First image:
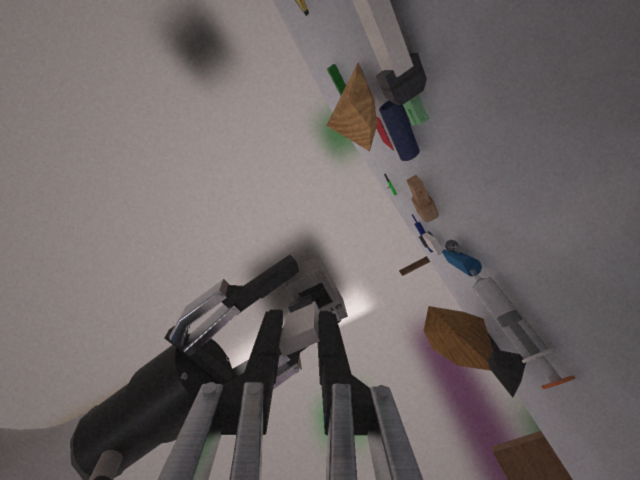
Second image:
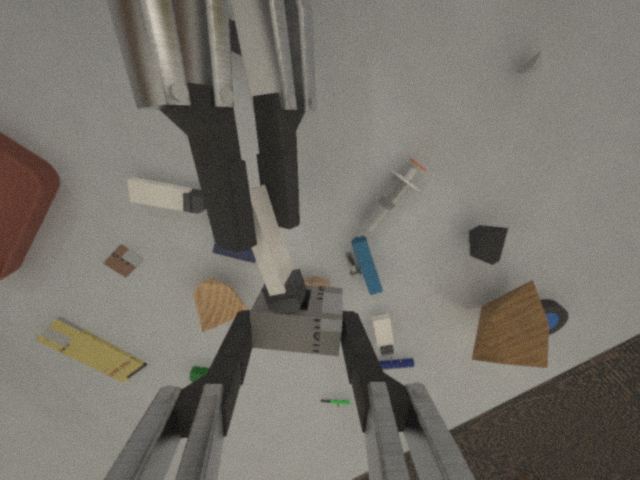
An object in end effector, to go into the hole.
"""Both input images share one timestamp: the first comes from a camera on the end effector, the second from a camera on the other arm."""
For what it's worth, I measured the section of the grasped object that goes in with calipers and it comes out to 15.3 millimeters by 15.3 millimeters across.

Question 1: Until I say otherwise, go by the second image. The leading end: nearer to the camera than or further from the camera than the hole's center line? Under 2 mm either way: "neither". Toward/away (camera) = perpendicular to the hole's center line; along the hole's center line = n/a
nearer
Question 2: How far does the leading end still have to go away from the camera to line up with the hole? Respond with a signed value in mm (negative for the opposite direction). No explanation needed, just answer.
9.5
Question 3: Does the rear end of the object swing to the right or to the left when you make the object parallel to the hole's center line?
right
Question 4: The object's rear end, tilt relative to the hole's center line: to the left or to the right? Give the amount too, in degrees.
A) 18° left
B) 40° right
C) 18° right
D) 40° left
A
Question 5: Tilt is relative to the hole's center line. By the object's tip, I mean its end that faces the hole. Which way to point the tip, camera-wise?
Away from the camera.
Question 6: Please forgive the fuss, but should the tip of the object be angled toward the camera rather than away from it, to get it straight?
No
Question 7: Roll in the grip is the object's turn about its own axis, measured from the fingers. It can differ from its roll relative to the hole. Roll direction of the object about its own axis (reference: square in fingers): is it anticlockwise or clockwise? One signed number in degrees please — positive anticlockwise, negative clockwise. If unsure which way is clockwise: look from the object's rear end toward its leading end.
26
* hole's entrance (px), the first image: (315, 297)
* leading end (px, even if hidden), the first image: (304, 306)
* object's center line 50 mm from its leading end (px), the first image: (299, 335)
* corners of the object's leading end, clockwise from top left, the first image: (294, 302), (308, 296), (315, 310), (300, 316)
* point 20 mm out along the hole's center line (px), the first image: (317, 315)
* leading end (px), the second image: (291, 305)
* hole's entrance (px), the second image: (292, 297)
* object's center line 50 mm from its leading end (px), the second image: (256, 209)
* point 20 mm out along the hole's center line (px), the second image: (292, 264)
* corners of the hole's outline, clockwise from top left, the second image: (279, 287), (310, 290), (306, 309), (272, 306)
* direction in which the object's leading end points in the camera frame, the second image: [0.28, 0.92, 0.28]
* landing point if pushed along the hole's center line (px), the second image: (291, 309)
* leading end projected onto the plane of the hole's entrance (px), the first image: (304, 304)
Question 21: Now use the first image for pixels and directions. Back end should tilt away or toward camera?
away
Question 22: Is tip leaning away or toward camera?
away
